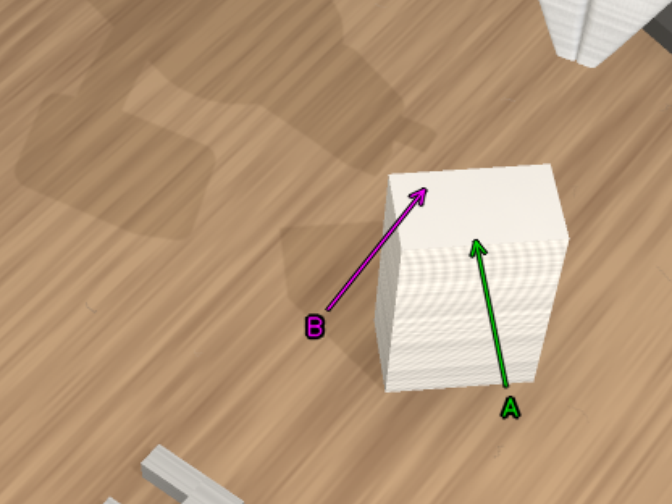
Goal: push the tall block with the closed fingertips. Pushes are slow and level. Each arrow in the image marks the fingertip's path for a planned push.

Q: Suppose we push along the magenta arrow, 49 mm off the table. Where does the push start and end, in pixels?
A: From (328, 309) to (423, 190)

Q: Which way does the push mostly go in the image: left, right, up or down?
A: up

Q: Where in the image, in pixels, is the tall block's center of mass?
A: (464, 282)

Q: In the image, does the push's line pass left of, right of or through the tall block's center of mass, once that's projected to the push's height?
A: Left of it

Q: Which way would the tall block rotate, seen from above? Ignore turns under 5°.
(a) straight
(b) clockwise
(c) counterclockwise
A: b
